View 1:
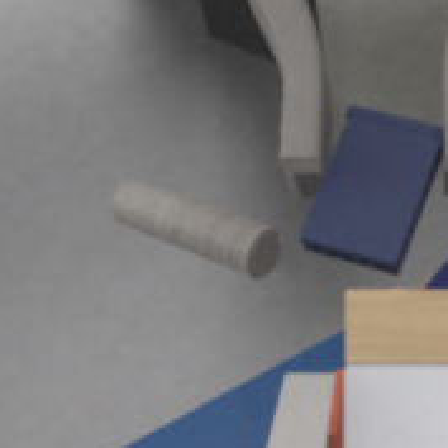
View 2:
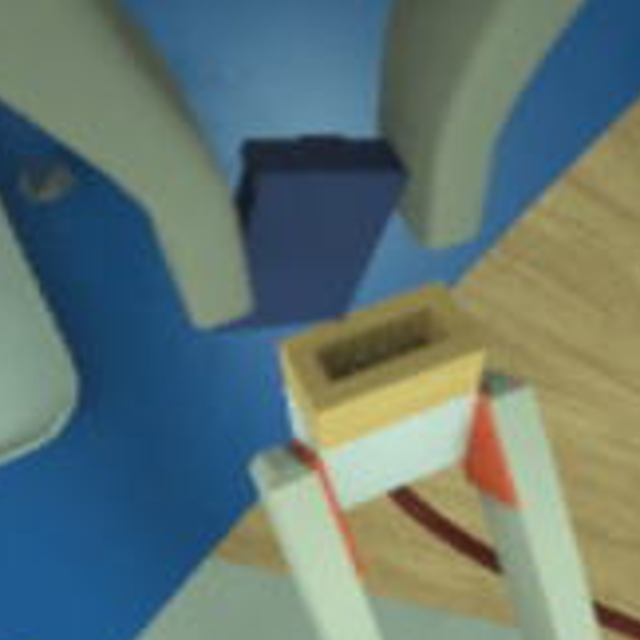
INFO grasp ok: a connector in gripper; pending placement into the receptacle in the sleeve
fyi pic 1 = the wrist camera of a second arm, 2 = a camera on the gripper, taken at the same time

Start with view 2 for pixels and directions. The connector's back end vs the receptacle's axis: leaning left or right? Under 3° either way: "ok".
Right

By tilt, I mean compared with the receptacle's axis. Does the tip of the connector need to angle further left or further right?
Further right

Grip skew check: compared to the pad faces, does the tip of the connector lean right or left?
Left

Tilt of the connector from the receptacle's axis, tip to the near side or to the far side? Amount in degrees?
Near side, 6°

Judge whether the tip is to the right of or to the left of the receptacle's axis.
Left

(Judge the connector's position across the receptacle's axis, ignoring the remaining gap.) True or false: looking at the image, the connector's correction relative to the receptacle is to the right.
True

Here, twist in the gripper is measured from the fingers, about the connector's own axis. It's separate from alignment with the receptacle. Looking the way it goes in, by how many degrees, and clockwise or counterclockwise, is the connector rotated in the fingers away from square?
It's rotated 3° clockwise away from square.

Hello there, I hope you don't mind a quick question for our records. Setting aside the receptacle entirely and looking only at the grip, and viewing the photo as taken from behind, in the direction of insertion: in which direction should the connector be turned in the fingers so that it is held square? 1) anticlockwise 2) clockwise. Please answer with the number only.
1
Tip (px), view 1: (348, 257)
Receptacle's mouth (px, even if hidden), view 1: (426, 303)
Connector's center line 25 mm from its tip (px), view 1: (395, 138)
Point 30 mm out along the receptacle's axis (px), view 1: (424, 145)
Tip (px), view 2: (275, 312)
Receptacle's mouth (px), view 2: (381, 343)
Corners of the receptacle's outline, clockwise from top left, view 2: (312, 350), (430, 305), (450, 337), (330, 384)
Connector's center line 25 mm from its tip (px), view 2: (325, 174)
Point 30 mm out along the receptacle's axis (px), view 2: (383, 204)
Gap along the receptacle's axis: 10 mm
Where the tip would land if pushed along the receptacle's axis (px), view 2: (281, 353)
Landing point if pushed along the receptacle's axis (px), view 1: (347, 312)

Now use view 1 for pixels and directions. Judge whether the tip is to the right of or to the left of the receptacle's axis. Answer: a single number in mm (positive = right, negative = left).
-13

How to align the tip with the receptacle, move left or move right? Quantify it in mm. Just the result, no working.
Right, 13 mm

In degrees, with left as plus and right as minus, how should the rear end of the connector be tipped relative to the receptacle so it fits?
+19°

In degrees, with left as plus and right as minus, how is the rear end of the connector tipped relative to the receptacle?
-19°

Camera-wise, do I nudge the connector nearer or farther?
nearer
